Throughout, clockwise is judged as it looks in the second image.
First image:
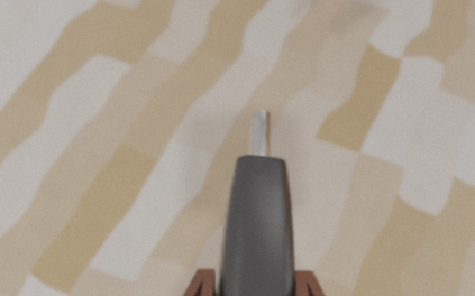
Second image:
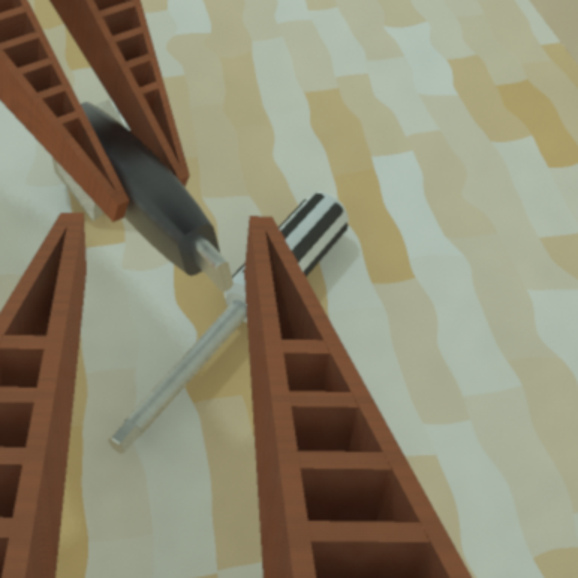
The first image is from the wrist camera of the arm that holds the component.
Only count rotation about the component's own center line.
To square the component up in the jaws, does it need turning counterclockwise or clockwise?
clockwise
